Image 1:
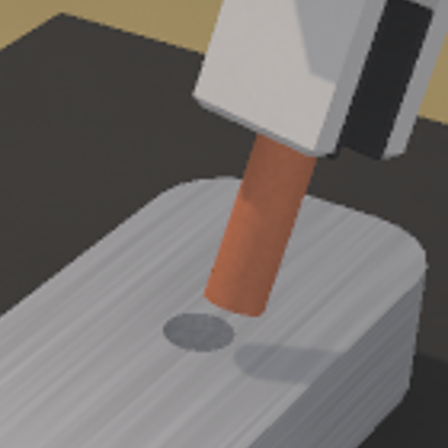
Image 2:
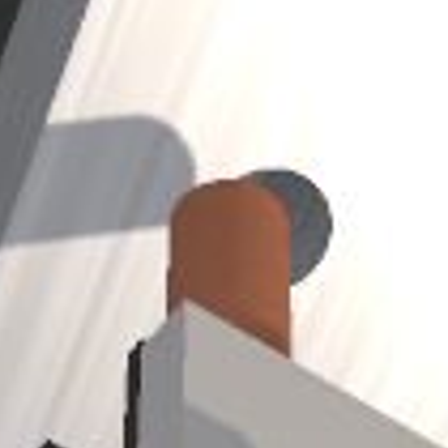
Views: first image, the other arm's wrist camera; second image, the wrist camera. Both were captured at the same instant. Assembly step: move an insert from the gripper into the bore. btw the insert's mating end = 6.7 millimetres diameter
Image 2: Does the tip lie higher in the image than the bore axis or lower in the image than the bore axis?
higher
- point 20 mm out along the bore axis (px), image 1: (211, 172)

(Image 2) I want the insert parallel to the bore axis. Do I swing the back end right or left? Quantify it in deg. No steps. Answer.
right, 12°

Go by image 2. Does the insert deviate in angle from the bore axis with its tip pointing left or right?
right
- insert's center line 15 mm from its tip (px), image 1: (278, 172)

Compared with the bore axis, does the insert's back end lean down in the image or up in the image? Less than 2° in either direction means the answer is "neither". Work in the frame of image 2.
down

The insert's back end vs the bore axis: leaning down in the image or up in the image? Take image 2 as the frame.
down
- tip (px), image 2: (228, 228)
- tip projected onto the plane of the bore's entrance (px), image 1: (229, 349)
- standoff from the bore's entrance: 5.9 mm
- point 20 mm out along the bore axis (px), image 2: (358, 369)
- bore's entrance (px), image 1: (198, 332)
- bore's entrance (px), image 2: (268, 231)
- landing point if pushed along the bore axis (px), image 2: (206, 192)
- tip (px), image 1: (233, 303)
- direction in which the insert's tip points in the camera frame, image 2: [0.00, -0.71, 0.70]
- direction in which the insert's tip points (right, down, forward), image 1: [-0.26, 0.91, 0.33]
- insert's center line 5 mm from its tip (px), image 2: (228, 284)
